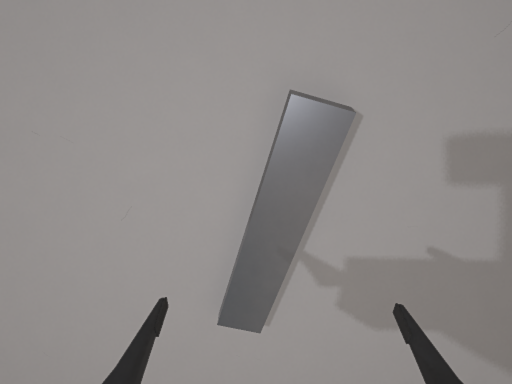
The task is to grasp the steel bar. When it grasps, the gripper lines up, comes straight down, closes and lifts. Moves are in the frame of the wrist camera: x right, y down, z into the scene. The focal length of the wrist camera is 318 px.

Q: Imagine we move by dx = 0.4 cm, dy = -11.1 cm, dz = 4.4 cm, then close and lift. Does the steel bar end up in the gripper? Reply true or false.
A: false
